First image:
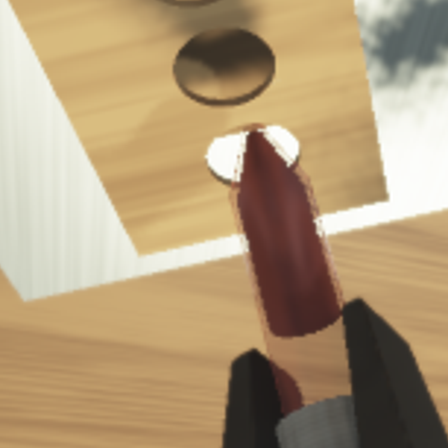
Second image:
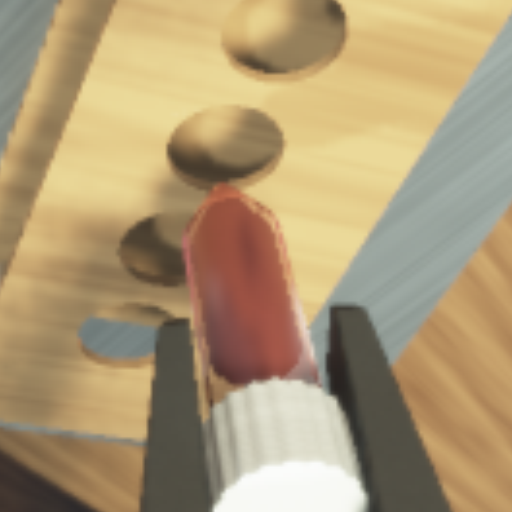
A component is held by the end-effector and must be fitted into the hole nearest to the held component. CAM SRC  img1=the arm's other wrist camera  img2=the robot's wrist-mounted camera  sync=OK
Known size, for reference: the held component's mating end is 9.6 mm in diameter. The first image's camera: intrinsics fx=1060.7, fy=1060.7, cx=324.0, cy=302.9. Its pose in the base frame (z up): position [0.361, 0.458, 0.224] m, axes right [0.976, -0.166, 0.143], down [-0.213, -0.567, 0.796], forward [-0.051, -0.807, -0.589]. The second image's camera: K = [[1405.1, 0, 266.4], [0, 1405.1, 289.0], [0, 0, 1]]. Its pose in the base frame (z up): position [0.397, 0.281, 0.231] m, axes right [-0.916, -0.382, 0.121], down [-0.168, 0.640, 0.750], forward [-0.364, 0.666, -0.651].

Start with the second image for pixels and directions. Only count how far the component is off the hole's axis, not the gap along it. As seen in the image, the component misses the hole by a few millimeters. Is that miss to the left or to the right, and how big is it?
To the left, 0.9 mm

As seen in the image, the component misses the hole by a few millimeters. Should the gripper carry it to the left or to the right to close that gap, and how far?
To the right, 0.9 mm

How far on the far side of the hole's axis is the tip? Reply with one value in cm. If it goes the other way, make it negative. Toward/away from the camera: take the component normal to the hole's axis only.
-0.28

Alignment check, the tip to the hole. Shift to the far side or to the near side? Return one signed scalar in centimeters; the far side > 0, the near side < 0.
0.28

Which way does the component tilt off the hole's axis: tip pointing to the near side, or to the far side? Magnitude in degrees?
13° to the far side

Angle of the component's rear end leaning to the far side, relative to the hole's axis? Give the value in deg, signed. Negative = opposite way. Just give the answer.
-13

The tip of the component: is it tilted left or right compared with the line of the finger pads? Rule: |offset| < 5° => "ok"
ok

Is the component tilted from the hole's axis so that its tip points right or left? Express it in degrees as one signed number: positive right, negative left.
-2

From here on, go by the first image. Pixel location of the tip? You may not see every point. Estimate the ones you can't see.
[253, 129]

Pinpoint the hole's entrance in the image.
[224, 69]

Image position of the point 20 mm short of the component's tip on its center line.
[292, 275]

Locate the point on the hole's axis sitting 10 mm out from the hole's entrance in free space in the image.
[232, 125]

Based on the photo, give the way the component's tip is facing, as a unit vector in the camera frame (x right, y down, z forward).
[-0.25, -0.88, 0.40]

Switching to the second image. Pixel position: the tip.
[223, 193]

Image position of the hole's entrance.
[225, 149]

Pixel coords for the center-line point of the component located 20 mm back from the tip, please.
[247, 311]

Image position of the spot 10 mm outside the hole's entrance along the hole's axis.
[235, 217]

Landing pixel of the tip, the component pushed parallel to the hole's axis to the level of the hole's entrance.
[214, 131]

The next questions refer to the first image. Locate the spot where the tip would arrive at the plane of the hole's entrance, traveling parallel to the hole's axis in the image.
[245, 77]

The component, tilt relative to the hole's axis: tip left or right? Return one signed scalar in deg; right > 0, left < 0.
-6

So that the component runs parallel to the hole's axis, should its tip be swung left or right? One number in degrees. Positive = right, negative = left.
6
